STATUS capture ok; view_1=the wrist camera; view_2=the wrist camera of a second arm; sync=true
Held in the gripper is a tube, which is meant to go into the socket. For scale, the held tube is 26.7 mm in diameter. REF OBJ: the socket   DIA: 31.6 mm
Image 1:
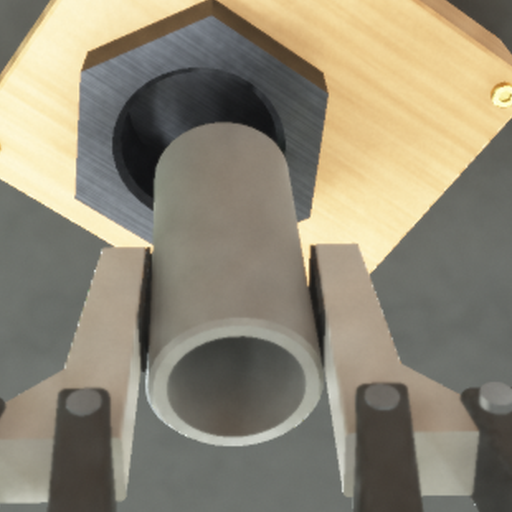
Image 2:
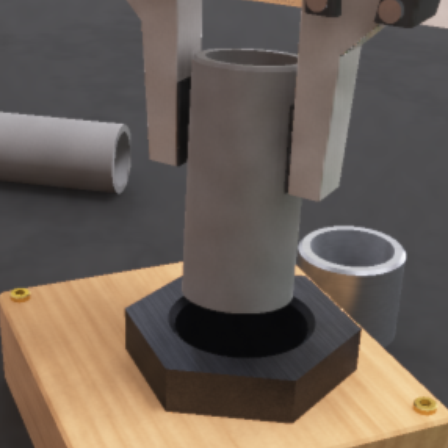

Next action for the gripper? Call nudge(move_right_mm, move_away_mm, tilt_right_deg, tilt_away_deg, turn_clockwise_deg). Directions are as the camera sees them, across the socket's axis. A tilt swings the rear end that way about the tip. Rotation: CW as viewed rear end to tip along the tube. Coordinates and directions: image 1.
nudge(-4.7, -5.3, -2, -6, 0)
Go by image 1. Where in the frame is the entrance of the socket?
[198, 147]
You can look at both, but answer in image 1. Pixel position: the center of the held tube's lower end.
[222, 179]
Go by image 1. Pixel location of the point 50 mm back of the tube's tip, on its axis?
[234, 362]
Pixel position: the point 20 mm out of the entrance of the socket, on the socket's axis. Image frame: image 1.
[196, 196]
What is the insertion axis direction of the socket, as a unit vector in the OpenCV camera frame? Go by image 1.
[-0.01, -0.38, 0.92]
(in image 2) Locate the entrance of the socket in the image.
[241, 318]
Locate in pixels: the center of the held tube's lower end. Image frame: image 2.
[237, 291]
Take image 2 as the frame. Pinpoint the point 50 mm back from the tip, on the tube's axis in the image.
[251, 82]
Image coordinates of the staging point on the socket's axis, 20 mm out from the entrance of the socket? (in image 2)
[245, 242]
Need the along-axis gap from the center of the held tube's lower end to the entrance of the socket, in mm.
3.3 mm
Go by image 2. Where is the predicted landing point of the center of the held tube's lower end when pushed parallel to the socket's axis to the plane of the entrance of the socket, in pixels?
[236, 303]
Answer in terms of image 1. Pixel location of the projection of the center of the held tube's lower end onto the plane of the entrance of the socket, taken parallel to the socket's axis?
[221, 171]
